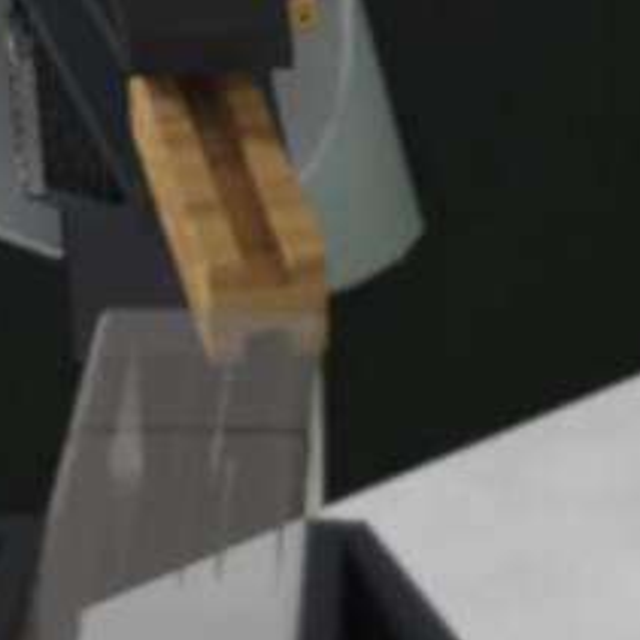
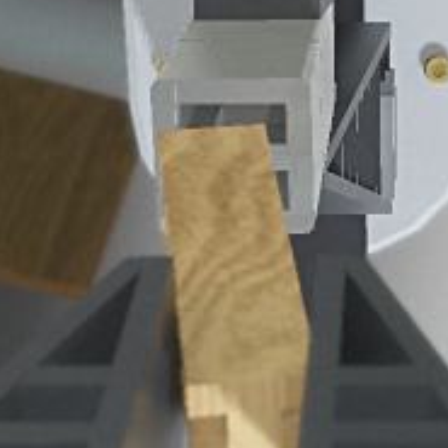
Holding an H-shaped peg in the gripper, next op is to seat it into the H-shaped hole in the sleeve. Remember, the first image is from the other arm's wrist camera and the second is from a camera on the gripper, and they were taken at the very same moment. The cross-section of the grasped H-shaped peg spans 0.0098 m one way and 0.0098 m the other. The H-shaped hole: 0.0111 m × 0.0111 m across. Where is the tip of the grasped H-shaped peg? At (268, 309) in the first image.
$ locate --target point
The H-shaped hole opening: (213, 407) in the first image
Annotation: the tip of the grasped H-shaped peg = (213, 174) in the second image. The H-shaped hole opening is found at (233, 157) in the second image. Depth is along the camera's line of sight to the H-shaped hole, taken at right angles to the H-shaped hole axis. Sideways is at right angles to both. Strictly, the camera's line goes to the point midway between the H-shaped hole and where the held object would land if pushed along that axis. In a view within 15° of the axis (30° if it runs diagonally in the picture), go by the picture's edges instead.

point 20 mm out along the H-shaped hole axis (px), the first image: (230, 295)
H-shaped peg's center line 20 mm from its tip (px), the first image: (220, 181)
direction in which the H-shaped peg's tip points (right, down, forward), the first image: [0.24, 0.66, -0.71]
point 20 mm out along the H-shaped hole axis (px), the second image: (212, 217)
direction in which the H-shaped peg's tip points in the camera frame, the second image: [-0.16, -0.60, 0.79]
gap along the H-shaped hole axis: 17 mm
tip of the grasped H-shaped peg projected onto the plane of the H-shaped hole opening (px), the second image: (231, 126)
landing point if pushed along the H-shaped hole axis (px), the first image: (256, 409)
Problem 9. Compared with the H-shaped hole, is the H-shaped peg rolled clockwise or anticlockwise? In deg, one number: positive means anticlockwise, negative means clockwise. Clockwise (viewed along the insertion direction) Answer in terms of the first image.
0
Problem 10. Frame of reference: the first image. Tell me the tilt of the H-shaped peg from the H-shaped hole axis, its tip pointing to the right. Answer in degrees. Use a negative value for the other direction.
16
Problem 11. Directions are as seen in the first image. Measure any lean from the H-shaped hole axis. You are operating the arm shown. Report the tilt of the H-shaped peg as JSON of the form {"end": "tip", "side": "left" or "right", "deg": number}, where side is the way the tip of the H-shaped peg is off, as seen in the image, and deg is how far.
{"end": "tip", "side": "right", "deg": 16}
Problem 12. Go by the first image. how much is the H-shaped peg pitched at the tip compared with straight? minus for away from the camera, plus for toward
-8°
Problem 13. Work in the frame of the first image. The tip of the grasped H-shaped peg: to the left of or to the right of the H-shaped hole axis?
right
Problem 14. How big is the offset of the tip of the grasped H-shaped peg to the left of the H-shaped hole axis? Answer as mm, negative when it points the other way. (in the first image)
-3
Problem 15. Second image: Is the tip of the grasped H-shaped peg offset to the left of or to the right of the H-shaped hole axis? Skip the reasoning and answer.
left
